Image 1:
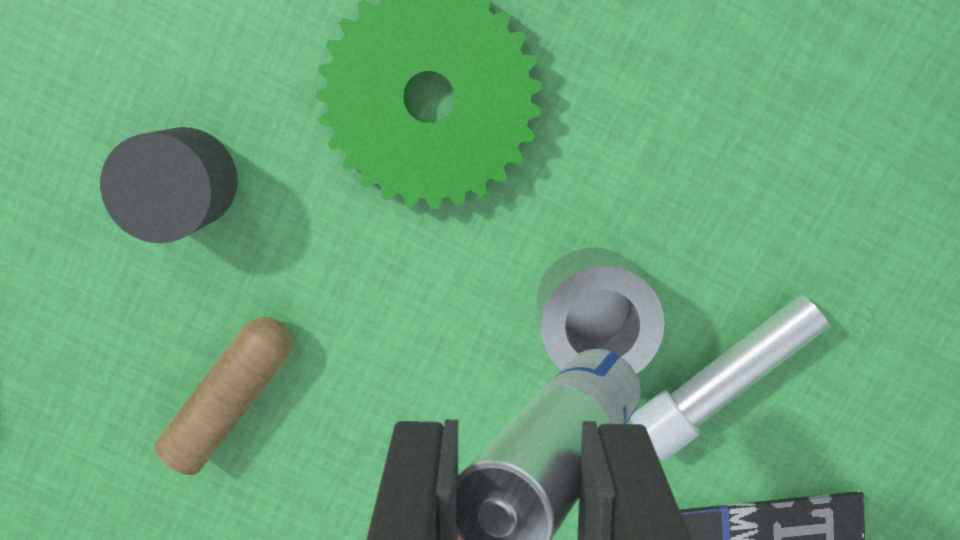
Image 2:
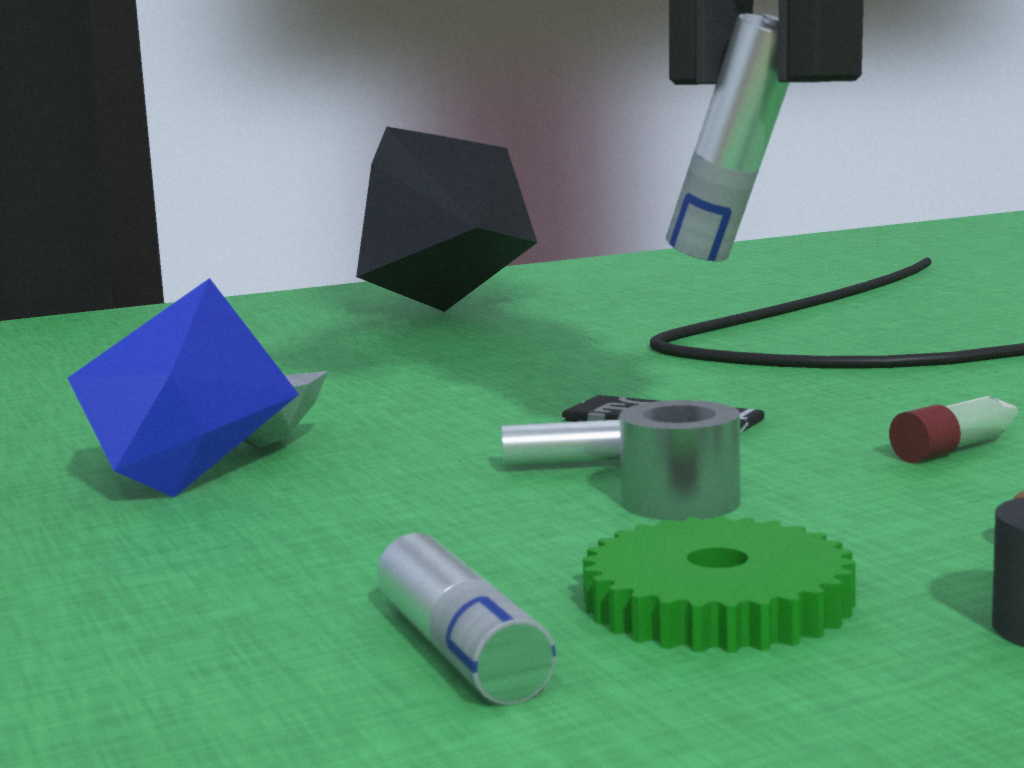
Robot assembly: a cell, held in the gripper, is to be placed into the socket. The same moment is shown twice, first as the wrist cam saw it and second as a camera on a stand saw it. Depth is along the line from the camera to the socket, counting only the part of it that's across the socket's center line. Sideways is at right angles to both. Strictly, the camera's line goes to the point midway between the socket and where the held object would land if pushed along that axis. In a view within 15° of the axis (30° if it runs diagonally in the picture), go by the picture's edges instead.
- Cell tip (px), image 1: [601, 387]
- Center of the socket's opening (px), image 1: [602, 326]
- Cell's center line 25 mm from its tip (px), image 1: [558, 440]
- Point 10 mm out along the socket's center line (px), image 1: [608, 339]
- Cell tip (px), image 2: [696, 248]
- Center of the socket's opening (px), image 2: [679, 413]
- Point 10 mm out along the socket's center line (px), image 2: [678, 370]
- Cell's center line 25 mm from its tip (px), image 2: [733, 140]
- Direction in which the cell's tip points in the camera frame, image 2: [-0.26, 0.87, 0.42]
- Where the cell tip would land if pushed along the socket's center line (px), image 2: [699, 416]
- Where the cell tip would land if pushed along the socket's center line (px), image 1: [579, 327]
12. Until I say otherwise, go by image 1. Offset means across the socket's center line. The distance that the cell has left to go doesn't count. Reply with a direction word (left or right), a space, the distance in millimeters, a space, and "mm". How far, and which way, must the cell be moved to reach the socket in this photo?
right 5 mm
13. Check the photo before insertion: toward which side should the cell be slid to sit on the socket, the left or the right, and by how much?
The right, 5 mm
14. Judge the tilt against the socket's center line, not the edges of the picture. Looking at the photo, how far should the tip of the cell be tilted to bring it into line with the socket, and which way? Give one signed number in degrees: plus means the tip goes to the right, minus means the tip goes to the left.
-20°
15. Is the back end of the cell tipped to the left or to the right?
left
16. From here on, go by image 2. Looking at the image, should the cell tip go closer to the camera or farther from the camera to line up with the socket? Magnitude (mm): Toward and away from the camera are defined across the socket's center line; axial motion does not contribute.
2 mm farther
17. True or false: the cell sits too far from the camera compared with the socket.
False
